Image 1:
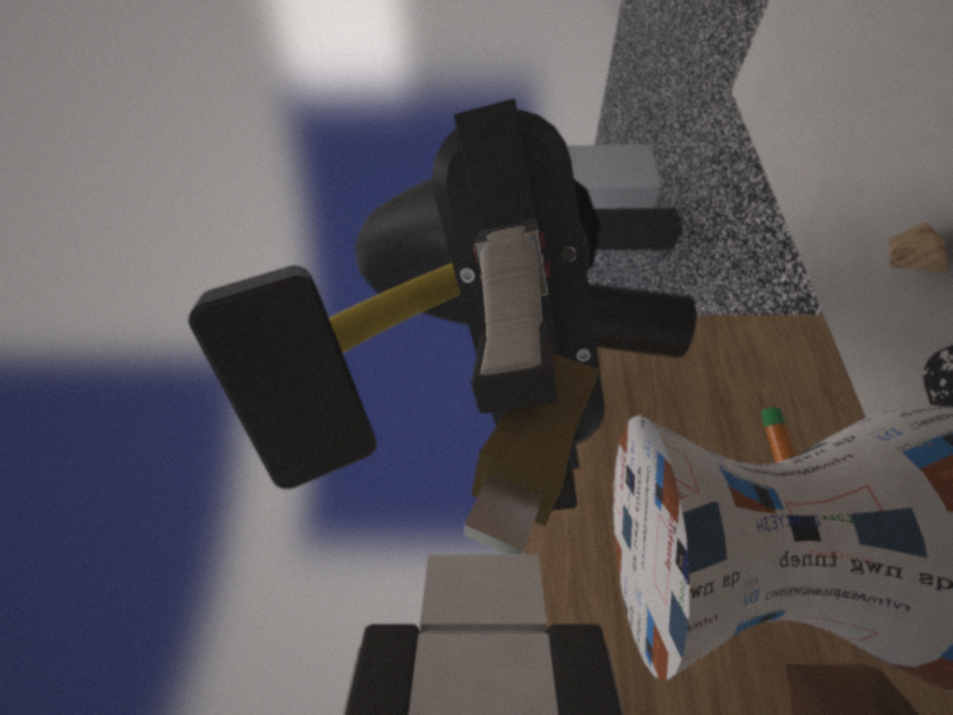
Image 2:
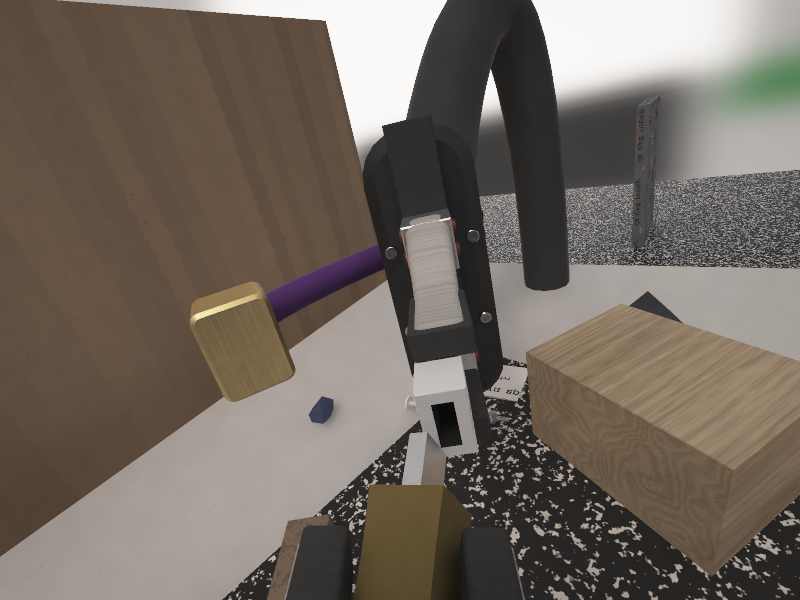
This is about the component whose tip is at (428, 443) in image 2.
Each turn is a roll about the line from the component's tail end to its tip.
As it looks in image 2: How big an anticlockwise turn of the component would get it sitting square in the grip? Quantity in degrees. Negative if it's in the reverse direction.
-25

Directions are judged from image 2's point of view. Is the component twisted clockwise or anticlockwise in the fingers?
Anticlockwise

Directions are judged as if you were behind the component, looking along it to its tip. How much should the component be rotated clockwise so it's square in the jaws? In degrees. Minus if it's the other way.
25
